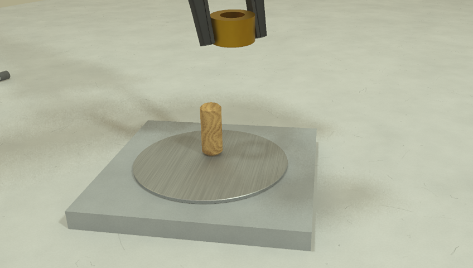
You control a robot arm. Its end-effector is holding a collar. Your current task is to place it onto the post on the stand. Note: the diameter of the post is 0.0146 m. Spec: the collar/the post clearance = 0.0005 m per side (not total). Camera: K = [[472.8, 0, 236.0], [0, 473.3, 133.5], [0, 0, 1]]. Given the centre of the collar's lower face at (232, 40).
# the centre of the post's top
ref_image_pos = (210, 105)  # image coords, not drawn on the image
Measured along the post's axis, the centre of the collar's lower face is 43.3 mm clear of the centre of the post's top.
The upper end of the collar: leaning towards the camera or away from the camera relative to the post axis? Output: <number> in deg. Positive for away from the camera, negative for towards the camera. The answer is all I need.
-4
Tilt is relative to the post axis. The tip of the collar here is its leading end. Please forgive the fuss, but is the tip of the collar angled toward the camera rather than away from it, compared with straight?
No
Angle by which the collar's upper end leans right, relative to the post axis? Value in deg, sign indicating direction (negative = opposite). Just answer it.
0
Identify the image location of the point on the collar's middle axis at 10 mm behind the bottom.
(232, 25)
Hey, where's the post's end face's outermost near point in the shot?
(210, 107)
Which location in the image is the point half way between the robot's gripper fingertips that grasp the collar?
(233, 41)
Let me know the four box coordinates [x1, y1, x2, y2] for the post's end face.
[202, 102, 218, 107]
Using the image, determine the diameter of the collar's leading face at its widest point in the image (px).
44
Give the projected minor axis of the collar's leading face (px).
13
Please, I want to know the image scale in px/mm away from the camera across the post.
0.5
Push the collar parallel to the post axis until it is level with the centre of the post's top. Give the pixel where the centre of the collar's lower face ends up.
(234, 104)
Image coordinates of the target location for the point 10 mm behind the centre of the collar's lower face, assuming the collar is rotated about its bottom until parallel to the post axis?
(232, 25)
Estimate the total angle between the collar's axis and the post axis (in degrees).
4
